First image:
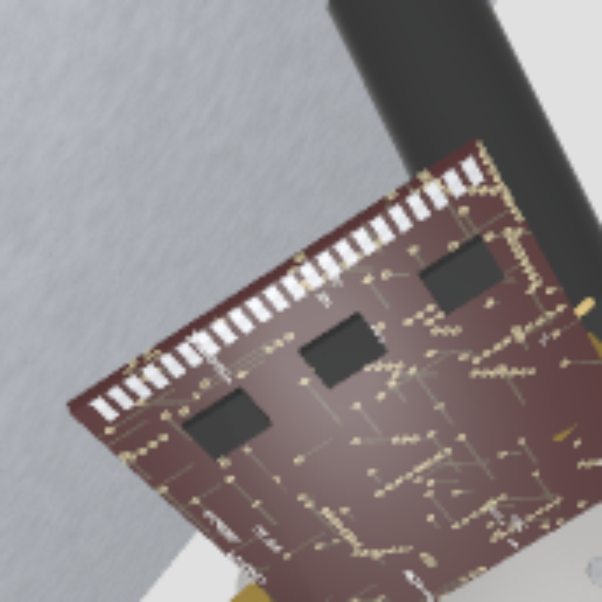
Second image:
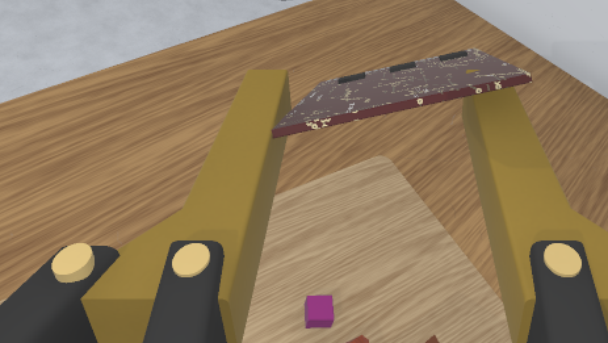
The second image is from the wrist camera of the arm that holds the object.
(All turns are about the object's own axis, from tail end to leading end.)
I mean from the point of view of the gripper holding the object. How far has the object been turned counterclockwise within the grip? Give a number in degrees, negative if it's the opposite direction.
13

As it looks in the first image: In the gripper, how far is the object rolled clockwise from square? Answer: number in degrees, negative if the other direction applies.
13

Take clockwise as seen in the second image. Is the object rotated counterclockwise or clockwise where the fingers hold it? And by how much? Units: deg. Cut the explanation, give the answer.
13 degrees counterclockwise
